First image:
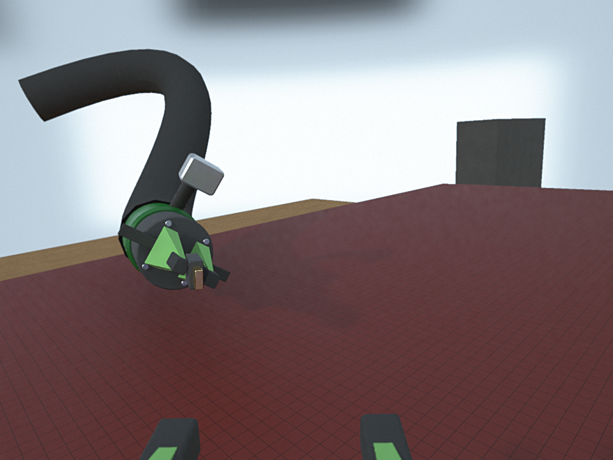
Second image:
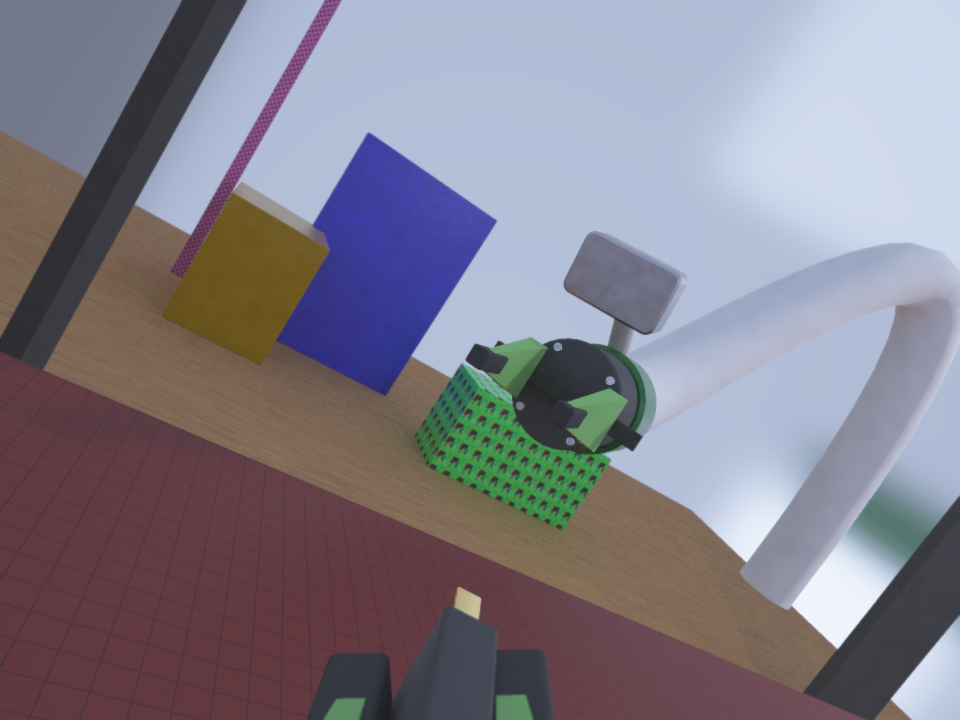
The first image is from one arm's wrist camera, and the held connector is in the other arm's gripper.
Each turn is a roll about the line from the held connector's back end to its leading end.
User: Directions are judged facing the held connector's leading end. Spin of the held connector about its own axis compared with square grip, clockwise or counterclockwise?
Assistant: Counterclockwise
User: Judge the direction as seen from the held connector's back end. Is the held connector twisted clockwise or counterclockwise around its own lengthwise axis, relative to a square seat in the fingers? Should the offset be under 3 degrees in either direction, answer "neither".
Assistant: Clockwise
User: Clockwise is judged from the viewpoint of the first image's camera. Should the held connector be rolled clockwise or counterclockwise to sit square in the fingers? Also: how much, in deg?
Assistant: 29 degrees clockwise
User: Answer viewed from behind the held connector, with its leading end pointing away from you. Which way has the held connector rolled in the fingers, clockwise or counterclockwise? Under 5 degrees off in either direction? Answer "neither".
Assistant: Clockwise
